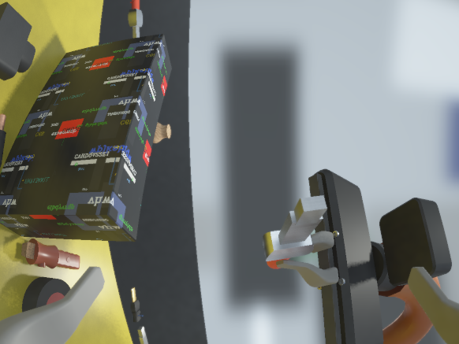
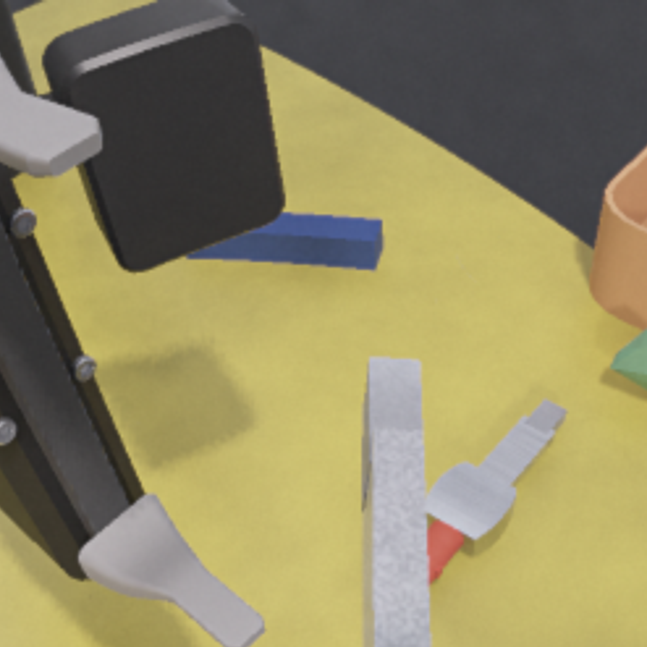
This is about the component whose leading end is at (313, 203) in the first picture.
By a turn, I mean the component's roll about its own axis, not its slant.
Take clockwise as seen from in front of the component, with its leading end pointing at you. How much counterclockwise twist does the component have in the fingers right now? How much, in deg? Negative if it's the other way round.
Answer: 7

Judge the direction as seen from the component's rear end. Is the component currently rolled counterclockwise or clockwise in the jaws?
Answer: Clockwise

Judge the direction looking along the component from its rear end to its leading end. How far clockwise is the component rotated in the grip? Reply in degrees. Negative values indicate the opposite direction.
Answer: 7
